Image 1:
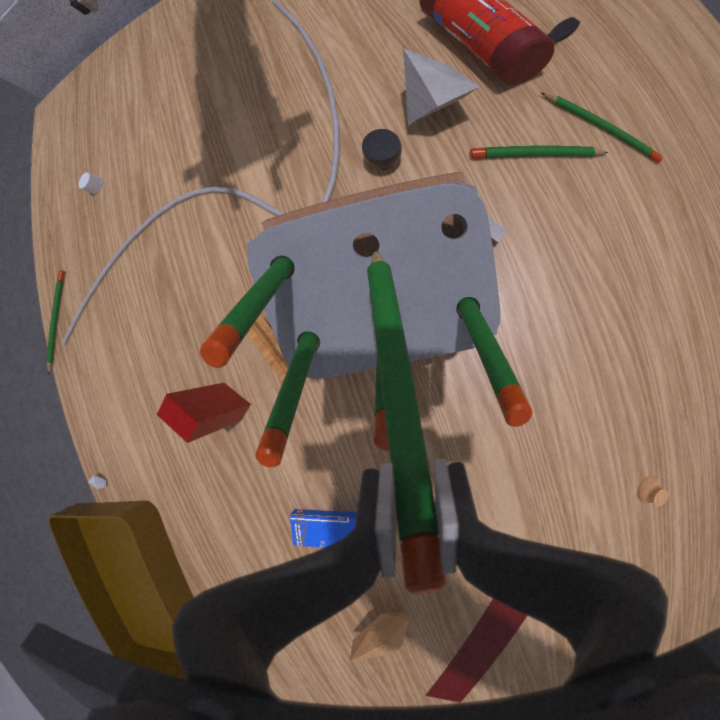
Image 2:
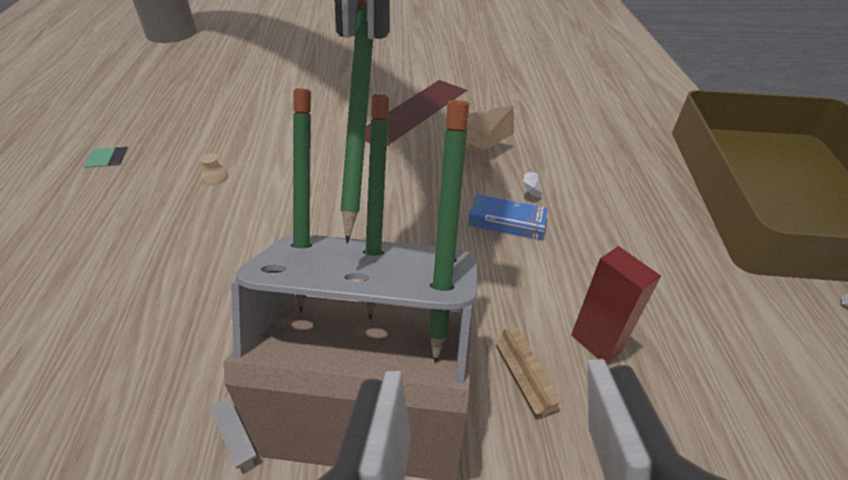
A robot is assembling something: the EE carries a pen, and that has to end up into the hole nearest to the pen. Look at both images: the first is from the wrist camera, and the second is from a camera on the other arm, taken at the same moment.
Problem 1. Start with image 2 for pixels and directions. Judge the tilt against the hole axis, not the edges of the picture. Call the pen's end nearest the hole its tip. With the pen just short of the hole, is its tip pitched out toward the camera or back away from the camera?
Out toward the camera
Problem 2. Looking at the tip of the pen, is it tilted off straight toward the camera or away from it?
Toward
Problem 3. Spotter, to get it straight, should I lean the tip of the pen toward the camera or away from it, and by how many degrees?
Away from the camera, 19°
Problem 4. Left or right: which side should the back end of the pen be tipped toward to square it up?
Left
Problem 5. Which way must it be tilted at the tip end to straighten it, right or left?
right
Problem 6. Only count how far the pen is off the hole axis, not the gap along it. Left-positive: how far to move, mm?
-4 mm
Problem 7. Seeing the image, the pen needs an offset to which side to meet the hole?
The right
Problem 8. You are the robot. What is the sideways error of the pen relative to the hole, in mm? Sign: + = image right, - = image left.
-4 mm
